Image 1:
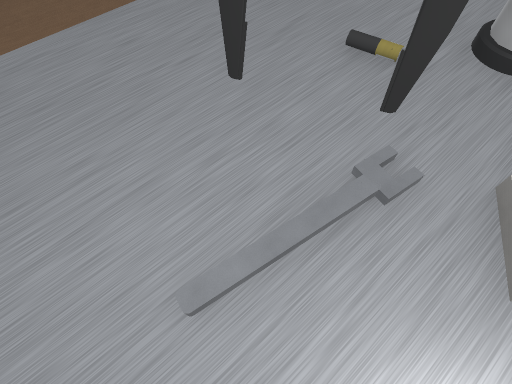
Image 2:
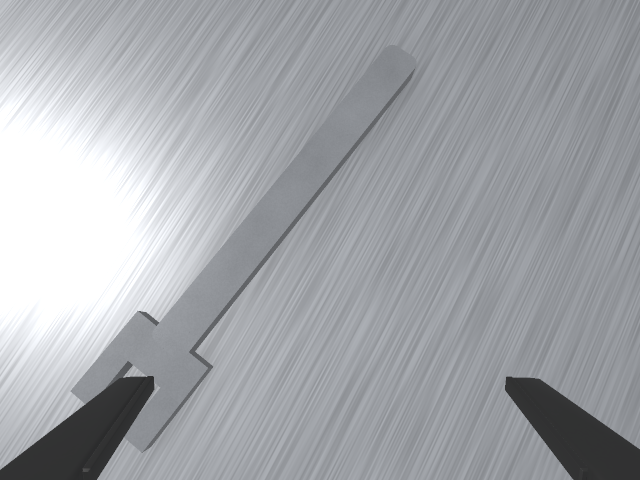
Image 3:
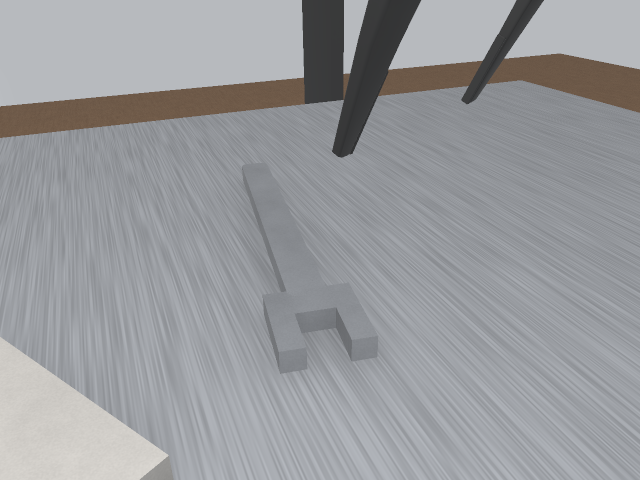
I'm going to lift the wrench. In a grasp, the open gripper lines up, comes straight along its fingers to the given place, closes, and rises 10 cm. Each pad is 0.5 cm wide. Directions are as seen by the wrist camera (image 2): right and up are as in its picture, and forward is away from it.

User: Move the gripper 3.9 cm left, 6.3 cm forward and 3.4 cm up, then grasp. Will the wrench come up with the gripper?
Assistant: No

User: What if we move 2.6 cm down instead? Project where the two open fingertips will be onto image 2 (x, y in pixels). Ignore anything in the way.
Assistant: (154, 470) and (504, 469)

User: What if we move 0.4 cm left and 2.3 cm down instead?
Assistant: (140, 458) and (491, 458)
